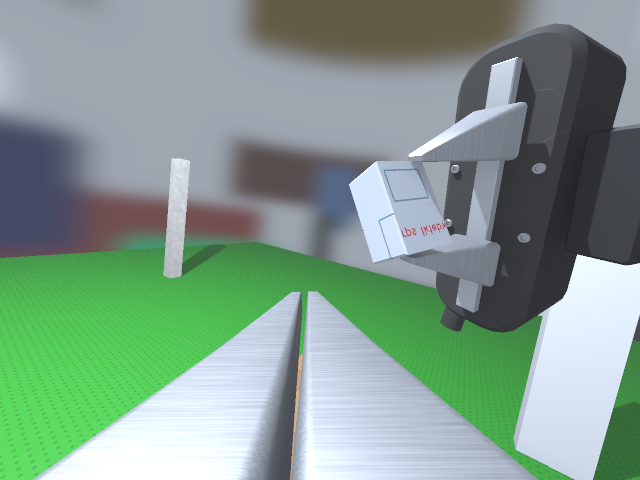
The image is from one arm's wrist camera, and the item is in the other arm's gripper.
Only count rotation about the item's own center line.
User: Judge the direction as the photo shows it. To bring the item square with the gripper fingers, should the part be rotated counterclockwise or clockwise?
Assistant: clockwise
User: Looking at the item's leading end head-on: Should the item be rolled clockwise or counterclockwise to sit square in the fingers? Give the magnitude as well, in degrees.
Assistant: 29.4° clockwise
